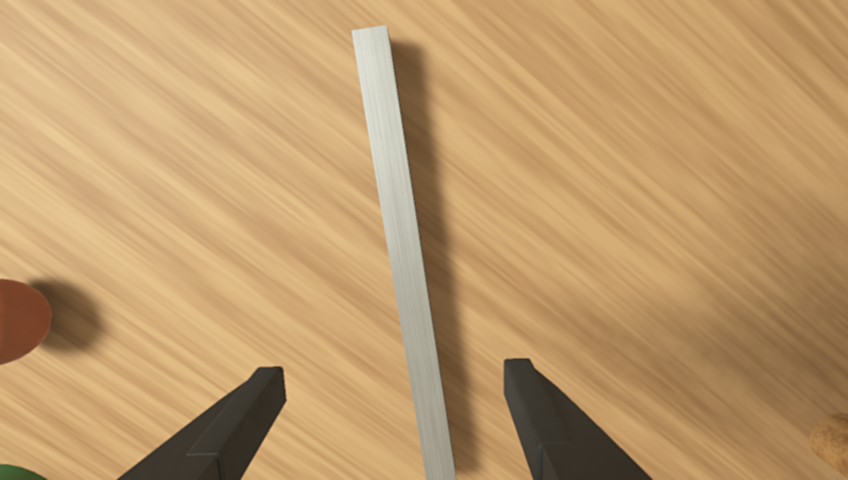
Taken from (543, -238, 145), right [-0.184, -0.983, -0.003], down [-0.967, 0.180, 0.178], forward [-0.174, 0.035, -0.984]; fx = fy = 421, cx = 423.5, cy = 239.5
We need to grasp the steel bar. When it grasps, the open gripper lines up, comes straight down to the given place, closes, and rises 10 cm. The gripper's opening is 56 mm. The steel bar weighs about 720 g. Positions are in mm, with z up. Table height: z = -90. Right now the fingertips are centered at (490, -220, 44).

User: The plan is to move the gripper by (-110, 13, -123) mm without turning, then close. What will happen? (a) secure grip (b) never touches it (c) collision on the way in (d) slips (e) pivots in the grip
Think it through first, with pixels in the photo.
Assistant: Open fingertips: (376, 449) and (471, 446)
Their height above the table: 11 mm
Way in: clear.
The fingers overlap it by 11 mm from their tips.
Width at the pads: 17 mm
Once gripped, the pads press on it about 5° from head-on.
Weight: about 720 g
Center of mass: (410, 276), 105 mm horizontally from the middle of where it's gripped
That's more twist than the pads can resist.
Answer: e
